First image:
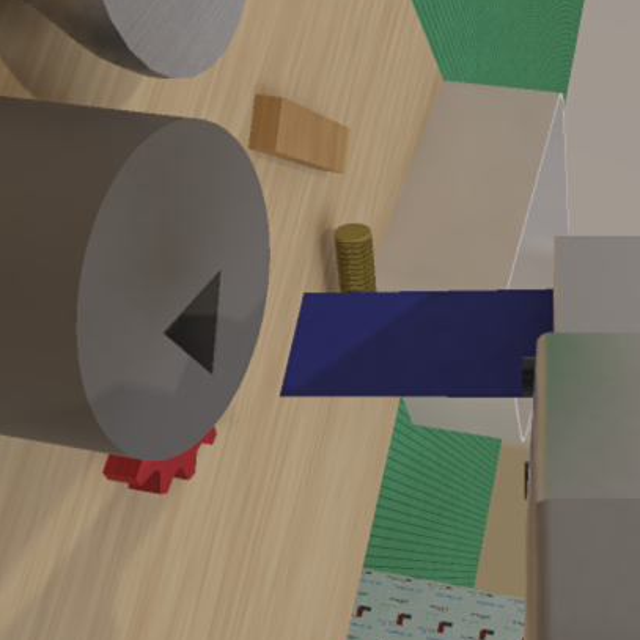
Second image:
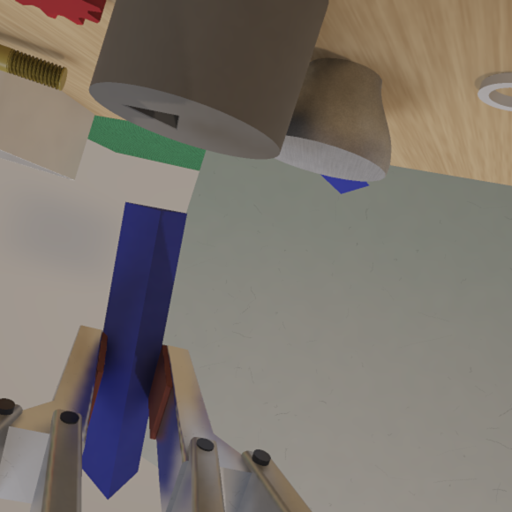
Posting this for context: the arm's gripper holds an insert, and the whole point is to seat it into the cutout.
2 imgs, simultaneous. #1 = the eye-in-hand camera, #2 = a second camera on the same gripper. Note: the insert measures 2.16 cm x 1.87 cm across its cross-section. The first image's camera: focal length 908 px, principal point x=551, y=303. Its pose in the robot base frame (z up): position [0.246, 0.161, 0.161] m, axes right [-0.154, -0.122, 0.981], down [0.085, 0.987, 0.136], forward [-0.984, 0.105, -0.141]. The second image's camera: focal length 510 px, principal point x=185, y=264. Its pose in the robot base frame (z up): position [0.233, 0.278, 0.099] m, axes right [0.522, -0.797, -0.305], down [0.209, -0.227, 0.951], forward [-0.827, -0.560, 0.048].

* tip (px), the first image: x=304, y=358
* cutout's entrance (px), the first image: x=201, y=325
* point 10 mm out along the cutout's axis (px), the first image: x=245, y=332
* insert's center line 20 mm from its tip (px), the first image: x=406, y=358
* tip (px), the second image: x=157, y=208
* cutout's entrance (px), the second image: x=158, y=117
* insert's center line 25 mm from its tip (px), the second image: x=144, y=281
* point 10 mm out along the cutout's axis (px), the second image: x=150, y=144
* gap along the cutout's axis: 31.8 mm
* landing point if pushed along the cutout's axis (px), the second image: x=187, y=115
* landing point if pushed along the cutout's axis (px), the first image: x=149, y=335
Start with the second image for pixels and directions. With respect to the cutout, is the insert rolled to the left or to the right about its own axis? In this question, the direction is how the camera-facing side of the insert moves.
left
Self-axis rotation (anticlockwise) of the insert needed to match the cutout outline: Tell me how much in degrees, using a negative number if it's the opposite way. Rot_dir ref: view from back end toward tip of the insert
-24.6
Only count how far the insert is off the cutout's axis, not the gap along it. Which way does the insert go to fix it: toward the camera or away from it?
Away from the camera, 16.7 mm.
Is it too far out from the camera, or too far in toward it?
Too far in toward the camera, 16.7 mm.
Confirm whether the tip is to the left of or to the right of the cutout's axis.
right
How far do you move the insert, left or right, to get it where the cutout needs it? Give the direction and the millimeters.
9.1 mm left
